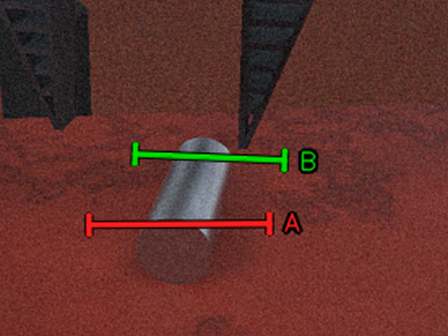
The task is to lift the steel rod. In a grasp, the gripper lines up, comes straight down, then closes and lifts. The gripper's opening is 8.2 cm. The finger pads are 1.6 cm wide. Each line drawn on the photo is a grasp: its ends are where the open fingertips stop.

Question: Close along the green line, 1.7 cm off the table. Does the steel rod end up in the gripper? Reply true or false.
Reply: false
